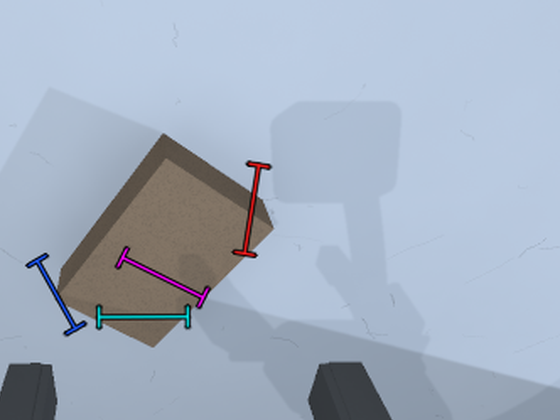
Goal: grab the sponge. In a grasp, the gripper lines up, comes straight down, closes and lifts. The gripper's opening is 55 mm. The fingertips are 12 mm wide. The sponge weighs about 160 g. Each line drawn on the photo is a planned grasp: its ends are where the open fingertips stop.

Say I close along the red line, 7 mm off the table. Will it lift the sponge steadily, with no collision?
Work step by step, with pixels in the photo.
Open fingertips: (258, 165) and (244, 253)
Way in: clear.
The fingers overlap it by 22 mm from their tips.
They meet a corner or a slope.
That's too steep for friction to hold.
Answer: No.
